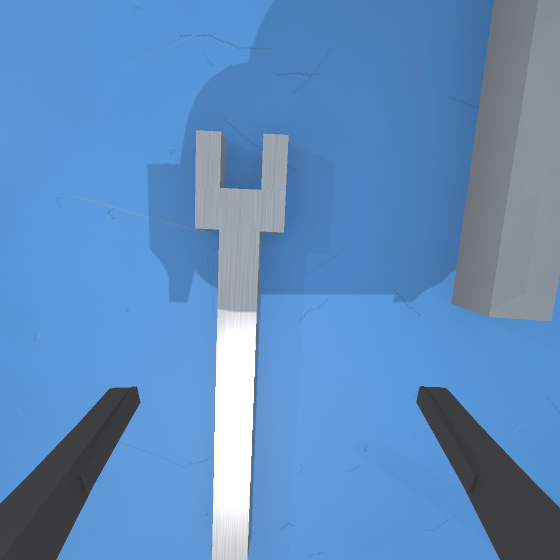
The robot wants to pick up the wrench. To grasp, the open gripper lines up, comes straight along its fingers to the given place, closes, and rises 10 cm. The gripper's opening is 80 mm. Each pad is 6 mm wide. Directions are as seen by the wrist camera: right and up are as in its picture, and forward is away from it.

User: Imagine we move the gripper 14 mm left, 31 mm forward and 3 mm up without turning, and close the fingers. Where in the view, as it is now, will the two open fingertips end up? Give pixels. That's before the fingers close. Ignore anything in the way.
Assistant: (139, 355) and (345, 355)

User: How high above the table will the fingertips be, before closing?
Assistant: 7 mm

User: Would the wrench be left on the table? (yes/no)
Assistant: no
